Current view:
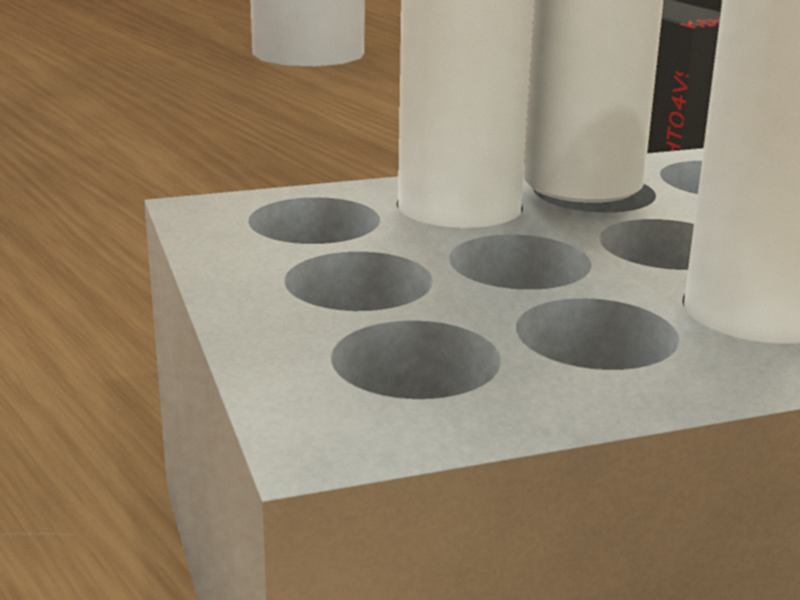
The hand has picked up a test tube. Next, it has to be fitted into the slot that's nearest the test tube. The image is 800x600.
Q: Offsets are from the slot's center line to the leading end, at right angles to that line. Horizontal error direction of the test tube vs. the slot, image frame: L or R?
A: L
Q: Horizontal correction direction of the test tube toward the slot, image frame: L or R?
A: R
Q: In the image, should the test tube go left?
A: No
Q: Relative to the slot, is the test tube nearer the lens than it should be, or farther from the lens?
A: Nearer
